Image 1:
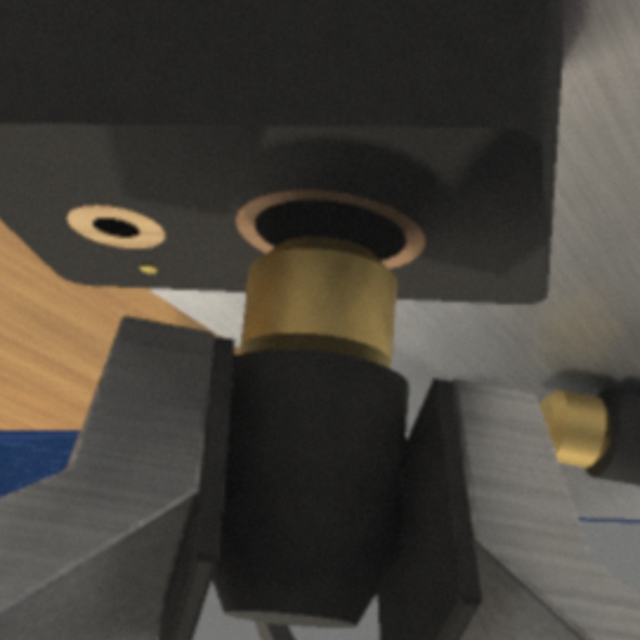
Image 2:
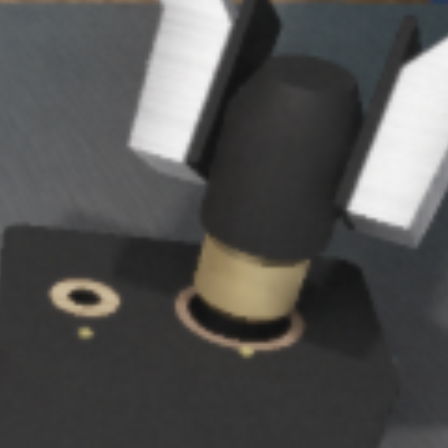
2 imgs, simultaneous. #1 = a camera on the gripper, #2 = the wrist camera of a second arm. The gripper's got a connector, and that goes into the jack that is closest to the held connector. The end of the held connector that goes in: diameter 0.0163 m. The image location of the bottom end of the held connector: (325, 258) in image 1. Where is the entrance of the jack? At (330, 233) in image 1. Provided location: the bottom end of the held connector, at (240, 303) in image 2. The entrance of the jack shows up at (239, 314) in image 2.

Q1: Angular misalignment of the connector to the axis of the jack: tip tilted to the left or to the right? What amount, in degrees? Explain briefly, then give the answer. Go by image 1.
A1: Tip at (325, 258)
30 mm back along its center line: (299, 530)
If it were straight, that would be at (288, 528)
The difference has a component of 10.9 px to the right
At about 9.85 px/mm, that's 10.9 / 9.85 = 1.1 mm
Its rear end leans asin(1.1 / 30) = 2° that way, so its tip points to the left
So: 2° left

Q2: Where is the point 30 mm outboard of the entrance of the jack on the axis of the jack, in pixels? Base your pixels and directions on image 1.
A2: (293, 502)

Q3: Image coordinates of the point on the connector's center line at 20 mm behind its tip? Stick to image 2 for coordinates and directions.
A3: (274, 191)

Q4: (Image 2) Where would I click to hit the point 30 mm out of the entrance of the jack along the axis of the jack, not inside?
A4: (283, 142)

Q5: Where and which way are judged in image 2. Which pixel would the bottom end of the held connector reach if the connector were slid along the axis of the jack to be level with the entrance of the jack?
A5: (237, 317)

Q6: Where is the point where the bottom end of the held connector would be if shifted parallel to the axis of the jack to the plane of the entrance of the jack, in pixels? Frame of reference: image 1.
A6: (327, 236)

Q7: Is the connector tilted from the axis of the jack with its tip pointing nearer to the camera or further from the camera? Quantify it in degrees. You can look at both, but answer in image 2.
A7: 1° further

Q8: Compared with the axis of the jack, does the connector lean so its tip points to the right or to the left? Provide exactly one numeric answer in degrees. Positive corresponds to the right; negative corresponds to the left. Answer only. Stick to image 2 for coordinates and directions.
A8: -2
